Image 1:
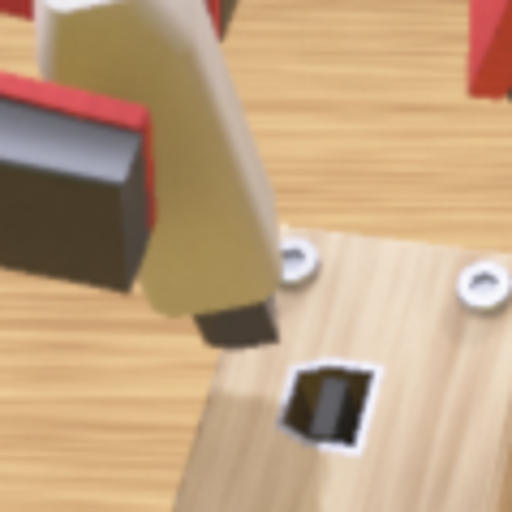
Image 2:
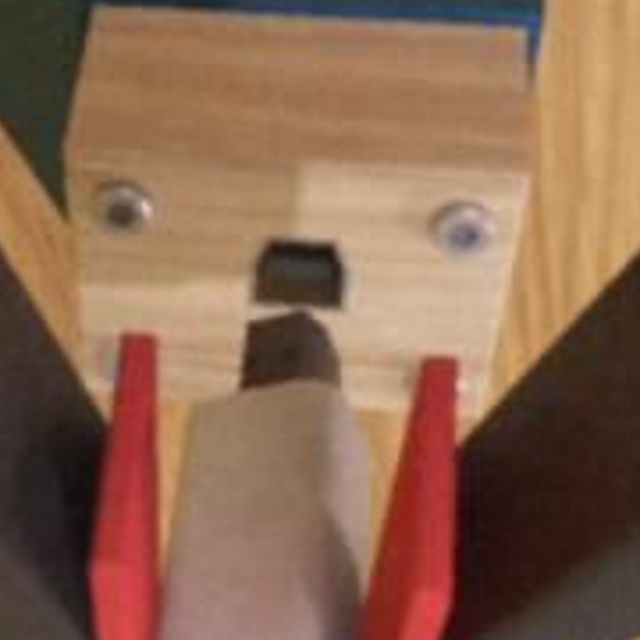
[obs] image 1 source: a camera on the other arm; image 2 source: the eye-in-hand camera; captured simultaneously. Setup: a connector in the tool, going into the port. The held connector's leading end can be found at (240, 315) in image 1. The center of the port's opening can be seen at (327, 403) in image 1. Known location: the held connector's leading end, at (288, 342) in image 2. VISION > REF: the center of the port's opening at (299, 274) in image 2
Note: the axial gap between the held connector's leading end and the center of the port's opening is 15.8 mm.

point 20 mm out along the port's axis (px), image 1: (288, 296)
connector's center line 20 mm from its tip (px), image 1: (191, 199)
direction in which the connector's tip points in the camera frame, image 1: [0.27, 0.65, 0.71]
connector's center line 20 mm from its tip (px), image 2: (272, 506)
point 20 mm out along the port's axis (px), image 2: (287, 419)
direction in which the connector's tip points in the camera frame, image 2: [0.12, -0.80, 0.58]
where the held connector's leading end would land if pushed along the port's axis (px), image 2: (298, 228)
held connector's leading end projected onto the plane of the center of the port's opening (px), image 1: (273, 399)
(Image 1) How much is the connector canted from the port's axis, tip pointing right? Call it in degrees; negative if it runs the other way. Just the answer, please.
+0.5
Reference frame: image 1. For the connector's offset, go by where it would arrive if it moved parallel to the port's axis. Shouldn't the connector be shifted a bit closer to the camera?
Yes
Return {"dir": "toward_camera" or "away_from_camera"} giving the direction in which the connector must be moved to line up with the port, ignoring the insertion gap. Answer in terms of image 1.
{"dir": "toward_camera"}
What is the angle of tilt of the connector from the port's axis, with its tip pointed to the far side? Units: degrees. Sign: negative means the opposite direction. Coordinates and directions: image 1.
+0.4
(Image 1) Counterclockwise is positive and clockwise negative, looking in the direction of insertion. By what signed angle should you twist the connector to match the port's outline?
-21.2°
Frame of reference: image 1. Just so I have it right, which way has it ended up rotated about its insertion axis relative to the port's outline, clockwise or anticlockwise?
Anticlockwise
